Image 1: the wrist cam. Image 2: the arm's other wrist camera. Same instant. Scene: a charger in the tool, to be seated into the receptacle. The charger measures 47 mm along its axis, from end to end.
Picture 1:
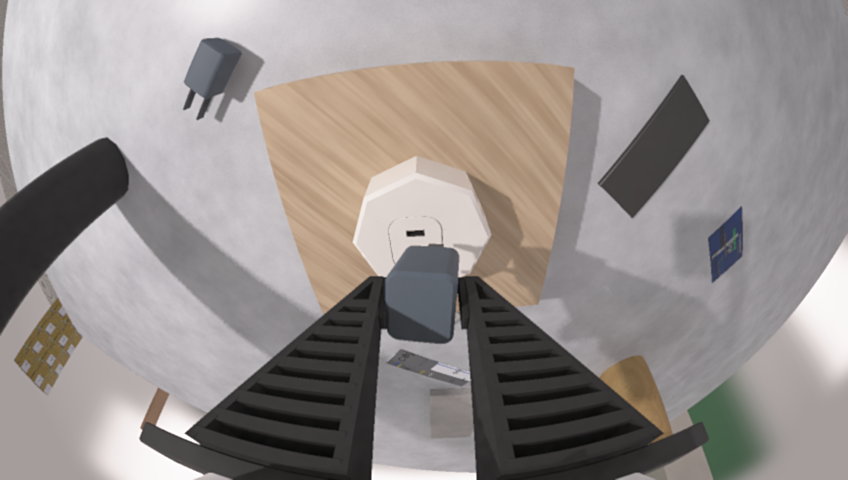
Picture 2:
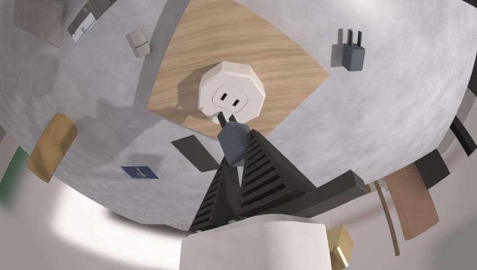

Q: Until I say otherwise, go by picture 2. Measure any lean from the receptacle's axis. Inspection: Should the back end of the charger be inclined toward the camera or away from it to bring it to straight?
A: The back end should be inclined 5° toward the camera.

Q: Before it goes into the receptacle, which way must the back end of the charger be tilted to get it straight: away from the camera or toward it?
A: The back end must be tilted 5° toward the camera.

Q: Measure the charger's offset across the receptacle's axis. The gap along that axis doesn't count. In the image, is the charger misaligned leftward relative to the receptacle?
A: Yes

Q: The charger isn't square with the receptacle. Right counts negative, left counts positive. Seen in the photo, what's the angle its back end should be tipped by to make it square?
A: 22°

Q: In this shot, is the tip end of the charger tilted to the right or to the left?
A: It's tilted to the left.

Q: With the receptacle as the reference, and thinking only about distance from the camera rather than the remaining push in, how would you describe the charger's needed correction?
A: Closer to the camera

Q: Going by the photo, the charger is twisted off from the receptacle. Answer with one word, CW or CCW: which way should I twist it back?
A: CCW
